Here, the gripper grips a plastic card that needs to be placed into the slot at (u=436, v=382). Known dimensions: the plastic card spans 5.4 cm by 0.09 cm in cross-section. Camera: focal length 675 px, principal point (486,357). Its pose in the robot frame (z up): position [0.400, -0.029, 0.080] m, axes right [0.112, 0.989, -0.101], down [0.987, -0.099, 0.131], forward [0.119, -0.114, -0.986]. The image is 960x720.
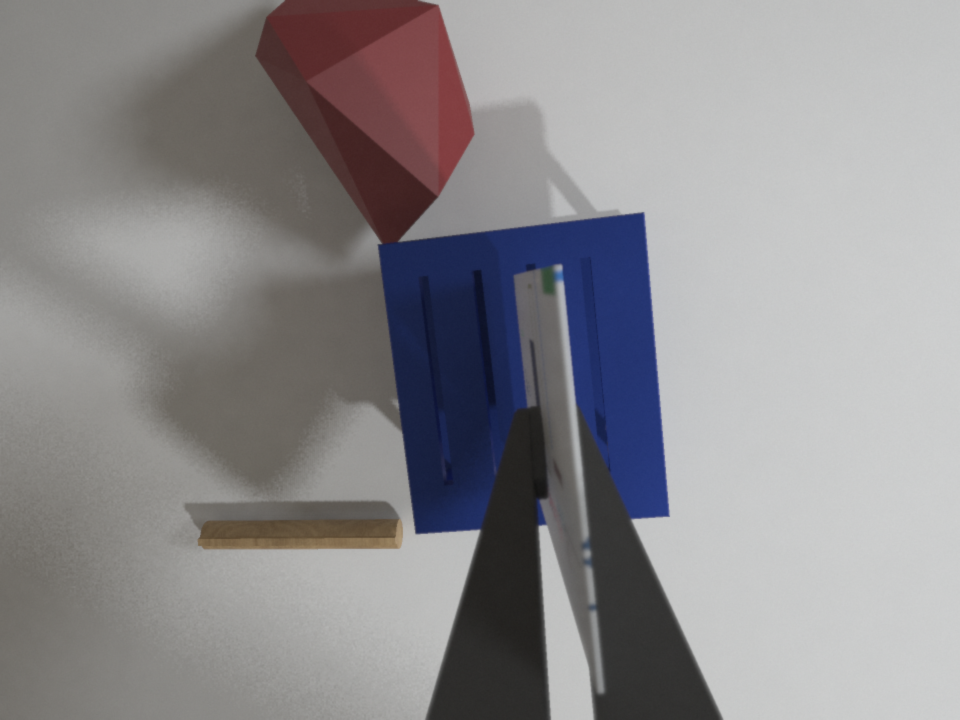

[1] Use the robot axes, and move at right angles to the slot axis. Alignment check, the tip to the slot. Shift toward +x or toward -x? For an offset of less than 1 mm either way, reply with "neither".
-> -x
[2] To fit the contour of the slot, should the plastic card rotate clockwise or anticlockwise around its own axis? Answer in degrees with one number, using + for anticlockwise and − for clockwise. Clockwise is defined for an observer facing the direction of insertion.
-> 0
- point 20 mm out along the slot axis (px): (421,397)
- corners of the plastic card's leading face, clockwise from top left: (514,281), (517,280), (539,483), (535,483)
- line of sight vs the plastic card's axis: 9°
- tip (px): (526,383)
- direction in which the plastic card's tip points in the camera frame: [-0.02, -0.11, 0.99]
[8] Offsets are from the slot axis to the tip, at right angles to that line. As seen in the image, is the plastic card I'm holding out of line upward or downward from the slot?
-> upward
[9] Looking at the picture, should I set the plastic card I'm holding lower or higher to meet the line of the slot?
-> lower
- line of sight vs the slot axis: 14°
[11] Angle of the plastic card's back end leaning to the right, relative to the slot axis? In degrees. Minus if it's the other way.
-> 7
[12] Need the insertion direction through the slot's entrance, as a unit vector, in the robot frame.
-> [0.00, 0.00, -1.00]
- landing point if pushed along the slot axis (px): (527,379)
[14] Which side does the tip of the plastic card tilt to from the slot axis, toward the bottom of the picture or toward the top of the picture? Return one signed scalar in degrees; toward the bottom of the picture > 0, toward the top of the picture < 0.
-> 1
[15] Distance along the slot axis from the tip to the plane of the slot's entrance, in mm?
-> Hard to tell from nearly end-on: about 0 to 13 mm. A look from the side would settle it.
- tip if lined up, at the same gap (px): (431,386)
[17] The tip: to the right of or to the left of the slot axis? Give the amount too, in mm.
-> right, 24 mm
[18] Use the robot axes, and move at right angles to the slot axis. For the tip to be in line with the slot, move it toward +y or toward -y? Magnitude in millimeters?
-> -y, 24 mm
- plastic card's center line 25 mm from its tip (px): (535,401)
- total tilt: 7°
